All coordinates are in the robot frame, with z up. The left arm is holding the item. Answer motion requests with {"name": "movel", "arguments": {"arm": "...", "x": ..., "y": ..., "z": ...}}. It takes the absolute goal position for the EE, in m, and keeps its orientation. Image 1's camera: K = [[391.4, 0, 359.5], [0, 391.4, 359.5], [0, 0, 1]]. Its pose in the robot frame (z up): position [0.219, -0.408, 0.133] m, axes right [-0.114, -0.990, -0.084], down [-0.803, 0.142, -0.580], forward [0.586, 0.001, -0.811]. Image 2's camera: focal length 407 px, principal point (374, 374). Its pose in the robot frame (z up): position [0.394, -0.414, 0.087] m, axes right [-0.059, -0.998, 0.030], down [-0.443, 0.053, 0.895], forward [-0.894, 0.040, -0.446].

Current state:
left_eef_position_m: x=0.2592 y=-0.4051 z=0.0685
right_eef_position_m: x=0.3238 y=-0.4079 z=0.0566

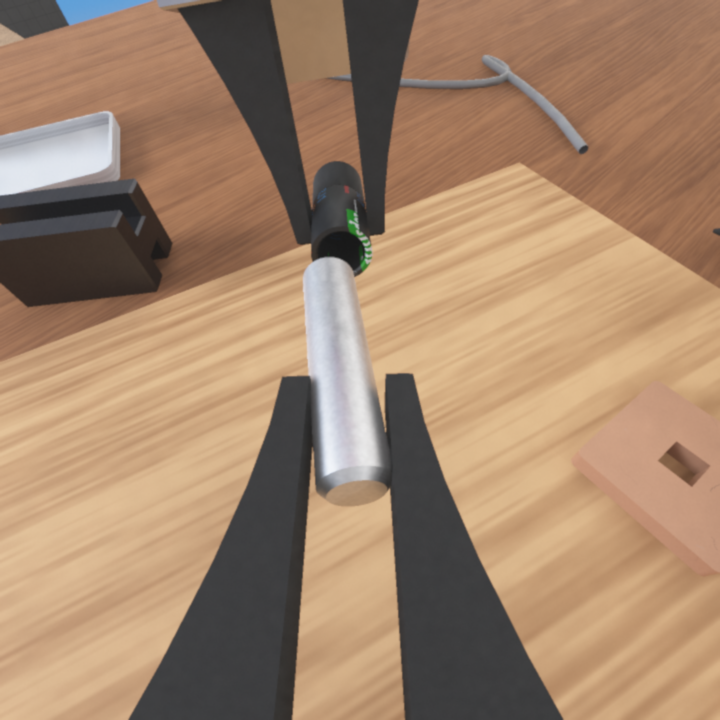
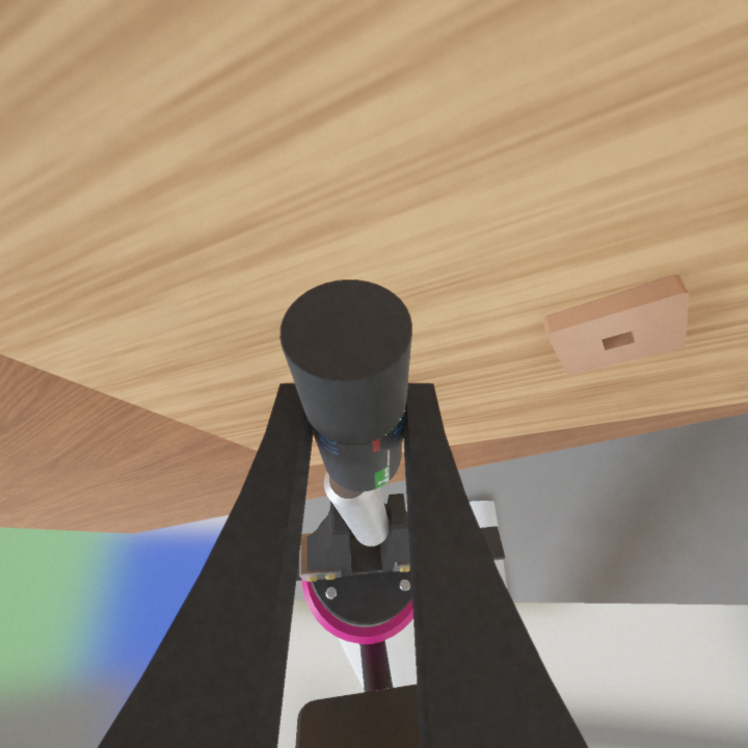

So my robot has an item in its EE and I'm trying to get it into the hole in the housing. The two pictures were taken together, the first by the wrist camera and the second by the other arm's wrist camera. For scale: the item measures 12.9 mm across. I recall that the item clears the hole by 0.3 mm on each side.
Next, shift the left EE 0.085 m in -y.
{"name": "movel", "arguments": {"arm": "left", "x": 0.2592, "y": -0.4901, "z": 0.0685}}
